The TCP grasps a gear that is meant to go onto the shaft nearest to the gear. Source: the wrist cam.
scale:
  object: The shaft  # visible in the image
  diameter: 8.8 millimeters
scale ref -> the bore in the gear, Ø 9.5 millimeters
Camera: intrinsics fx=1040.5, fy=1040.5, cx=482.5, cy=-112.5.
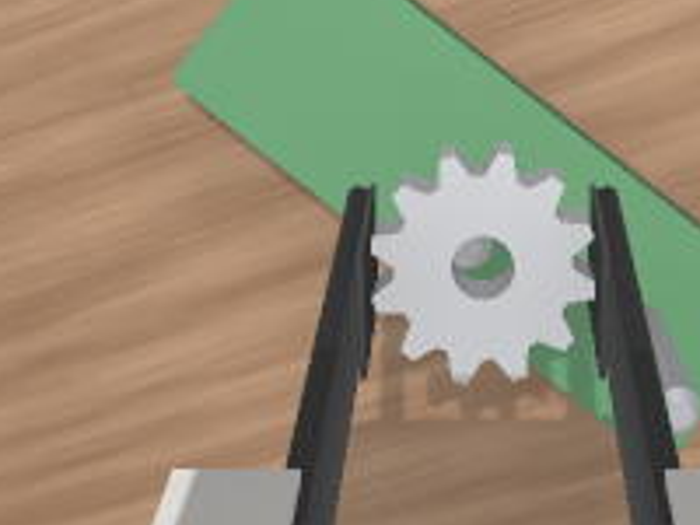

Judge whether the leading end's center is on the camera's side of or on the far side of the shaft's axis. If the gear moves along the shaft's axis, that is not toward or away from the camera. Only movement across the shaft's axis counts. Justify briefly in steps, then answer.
Leading end at (483, 250), shaft at (469, 248)
Gap along the axis ≈ 32.7 mm
Pushed straight on, it lands at (483, 198)
Its miss has a component of 49.7 px towards the camera
Scale that way ≈ 5.33 px/mm
Offset = 49.7 / 5.33 = 9.3 mm
Final answer: Camera's side
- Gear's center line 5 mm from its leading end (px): (483, 259)
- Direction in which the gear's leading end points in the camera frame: [0.00, 0.05, 1.00]
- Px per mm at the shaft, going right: 5.3
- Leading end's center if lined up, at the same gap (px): (466, 309)
